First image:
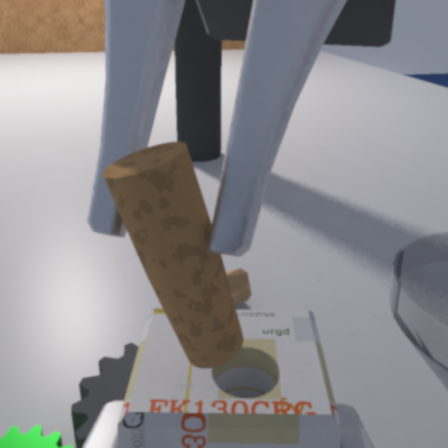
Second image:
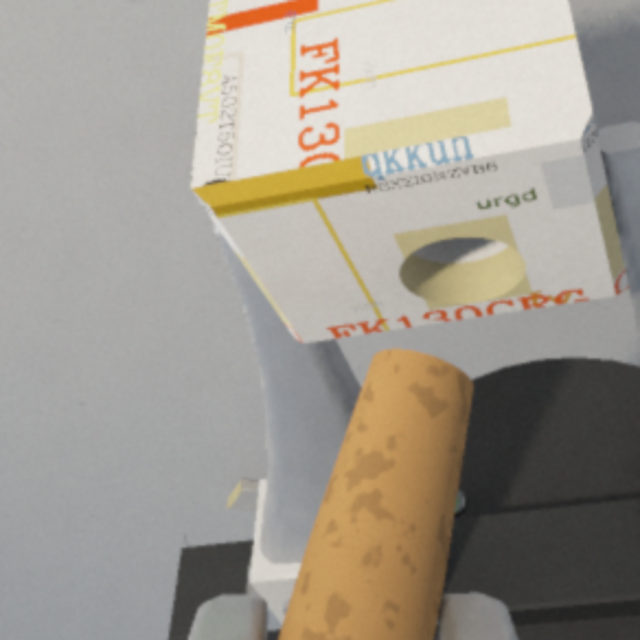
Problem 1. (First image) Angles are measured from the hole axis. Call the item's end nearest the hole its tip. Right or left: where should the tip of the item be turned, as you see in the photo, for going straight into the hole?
left
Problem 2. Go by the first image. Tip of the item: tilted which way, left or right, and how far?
17° to the right
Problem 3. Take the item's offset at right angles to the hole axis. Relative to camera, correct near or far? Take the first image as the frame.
Far
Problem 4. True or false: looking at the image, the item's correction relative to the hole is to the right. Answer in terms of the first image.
True
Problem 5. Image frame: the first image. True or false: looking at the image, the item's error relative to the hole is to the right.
False
